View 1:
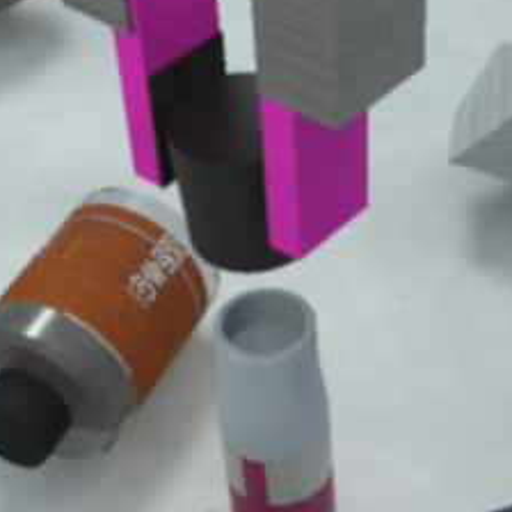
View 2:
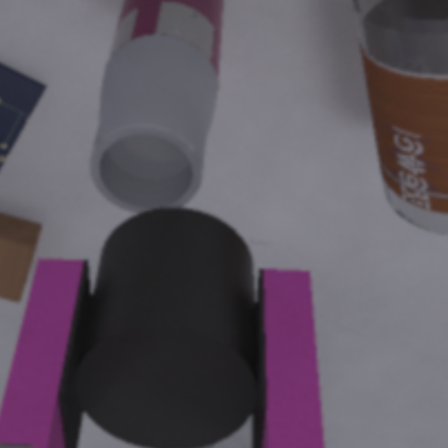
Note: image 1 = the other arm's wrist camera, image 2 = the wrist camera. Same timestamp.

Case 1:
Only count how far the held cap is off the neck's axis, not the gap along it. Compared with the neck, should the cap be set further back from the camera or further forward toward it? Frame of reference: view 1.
Further forward

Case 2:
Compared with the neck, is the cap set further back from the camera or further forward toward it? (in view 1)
Further back

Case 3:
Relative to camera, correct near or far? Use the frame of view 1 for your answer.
Near

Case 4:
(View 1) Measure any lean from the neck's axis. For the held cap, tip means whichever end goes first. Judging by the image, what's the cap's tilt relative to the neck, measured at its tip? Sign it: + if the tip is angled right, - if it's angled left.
3°

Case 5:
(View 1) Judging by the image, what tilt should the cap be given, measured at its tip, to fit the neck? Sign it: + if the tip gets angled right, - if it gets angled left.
-3°
